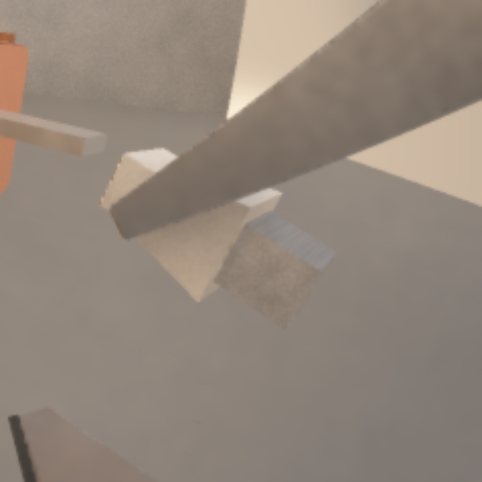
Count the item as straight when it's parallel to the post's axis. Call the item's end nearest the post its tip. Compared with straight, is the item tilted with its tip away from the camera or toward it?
It's tilted with its tip away from the camera.

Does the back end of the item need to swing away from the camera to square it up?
Yes

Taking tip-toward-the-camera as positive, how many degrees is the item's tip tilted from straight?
-2.4 degrees

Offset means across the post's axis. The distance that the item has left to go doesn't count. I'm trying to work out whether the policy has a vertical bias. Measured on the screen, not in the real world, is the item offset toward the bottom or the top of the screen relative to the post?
Bottom

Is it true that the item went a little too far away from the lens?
Yes

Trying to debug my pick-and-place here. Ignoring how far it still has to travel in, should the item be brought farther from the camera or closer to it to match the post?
Closer

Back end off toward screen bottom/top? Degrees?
Toward screen bottom, 16.2°

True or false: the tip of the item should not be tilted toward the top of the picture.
True
